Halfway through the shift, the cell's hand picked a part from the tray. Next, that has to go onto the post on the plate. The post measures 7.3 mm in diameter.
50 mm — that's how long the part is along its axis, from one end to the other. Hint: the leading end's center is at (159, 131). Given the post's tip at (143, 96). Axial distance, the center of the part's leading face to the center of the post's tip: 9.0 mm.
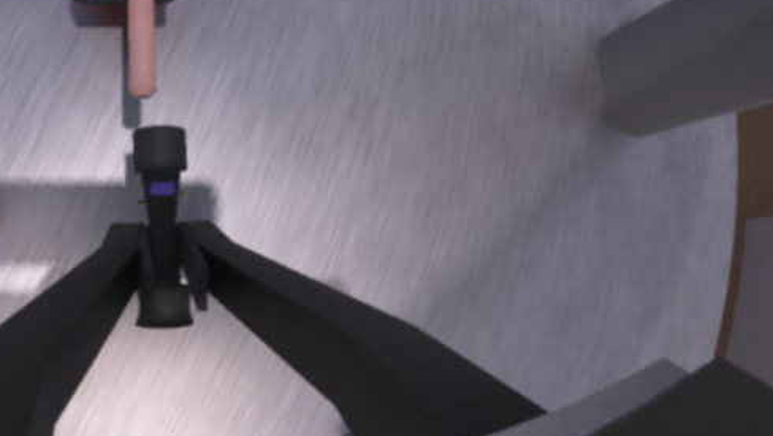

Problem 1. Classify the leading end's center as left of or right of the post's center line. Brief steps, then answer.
Leading end at (159, 131), post at (143, 96)
Gap along the axis ≈ 9.0 mm
Pushed straight on, it lands at (158, 98)
Its miss has a component of 15.3 px right
Scale that way ≈ 3.76 px/mm
Offset = 15.3 / 3.76 = 4.1 mm
Final answer: Right
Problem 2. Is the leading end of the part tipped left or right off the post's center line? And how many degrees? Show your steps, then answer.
Leading end at (159, 131)
50 mm back along its center line: (164, 322)
If it were straight, that would be at (160, 322)
The difference has a component of 4.3 px right
At about 3.88 px/mm, that's 4.3 / 3.88 = 1.1 mm
Its rear end leans asin(1.1 / 50) = 1° that way, so its leading end points left
Final answer: Left, 1 degree
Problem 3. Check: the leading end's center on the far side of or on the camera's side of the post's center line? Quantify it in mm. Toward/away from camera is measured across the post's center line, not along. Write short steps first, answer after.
Leading end at (159, 131), post at (143, 96)
Gap along the axis ≈ 9.0 mm
Pushed straight on, it lands at (158, 98)
Its miss has a component of 1.4 px away from the camera
Scale that way ≈ 1.05 px/mm
Offset = 1.4 / 1.05 = 1.3 mm
Final answer: Far side, 1.3 mm
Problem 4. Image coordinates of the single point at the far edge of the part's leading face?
(158, 136)
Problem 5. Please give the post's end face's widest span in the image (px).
16 px
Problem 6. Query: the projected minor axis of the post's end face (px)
5 px
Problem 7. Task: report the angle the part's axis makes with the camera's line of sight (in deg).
78 degrees
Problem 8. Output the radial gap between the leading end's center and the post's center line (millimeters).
4.3 mm
